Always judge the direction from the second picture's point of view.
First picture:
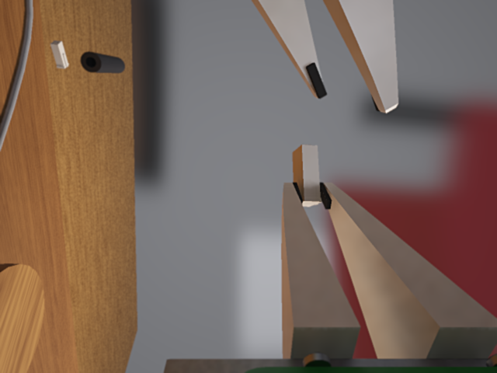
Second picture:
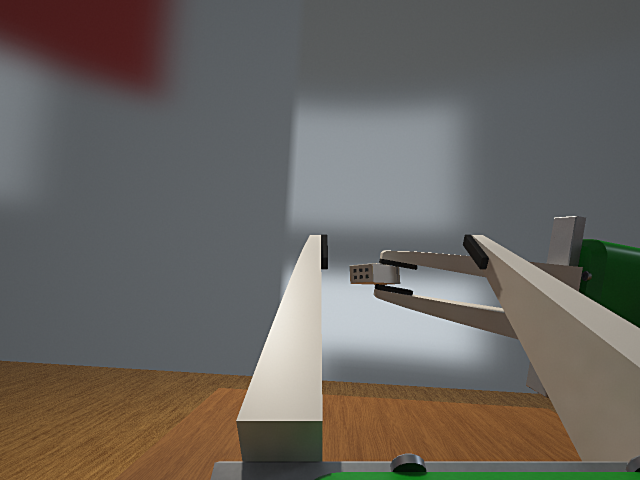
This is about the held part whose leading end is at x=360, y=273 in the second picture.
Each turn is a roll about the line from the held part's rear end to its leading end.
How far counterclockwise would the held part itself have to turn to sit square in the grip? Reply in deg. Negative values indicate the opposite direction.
-15.0
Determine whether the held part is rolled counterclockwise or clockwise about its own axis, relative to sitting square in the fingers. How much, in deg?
15.0° counterclockwise
